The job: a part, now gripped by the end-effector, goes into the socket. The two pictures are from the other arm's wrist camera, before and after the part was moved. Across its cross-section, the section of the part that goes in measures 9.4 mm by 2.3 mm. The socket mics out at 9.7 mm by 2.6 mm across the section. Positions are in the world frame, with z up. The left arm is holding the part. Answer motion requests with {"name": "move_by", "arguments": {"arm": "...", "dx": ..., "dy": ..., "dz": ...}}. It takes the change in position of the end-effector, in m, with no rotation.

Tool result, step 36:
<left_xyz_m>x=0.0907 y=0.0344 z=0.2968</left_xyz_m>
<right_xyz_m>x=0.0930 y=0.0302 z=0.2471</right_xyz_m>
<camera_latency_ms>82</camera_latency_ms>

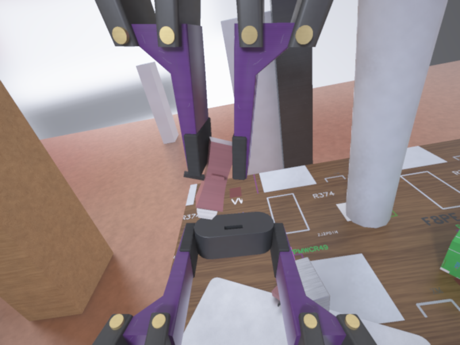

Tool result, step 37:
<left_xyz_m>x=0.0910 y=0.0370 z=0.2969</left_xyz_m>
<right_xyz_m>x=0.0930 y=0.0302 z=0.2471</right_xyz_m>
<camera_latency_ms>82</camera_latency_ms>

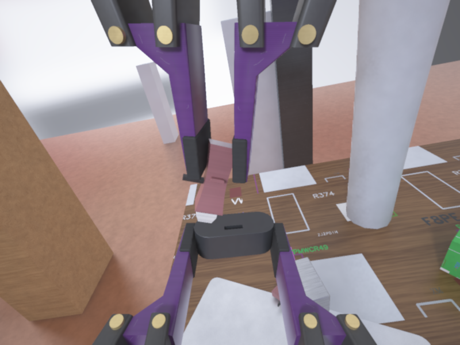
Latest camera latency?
82 ms

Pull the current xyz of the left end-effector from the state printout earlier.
x=0.0910 y=0.0370 z=0.2969

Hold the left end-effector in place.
{"name": "move_by", "arguments": {"arm": "left", "dx": 0.0000, "dy": 0.0000, "dz": 0.0000}}
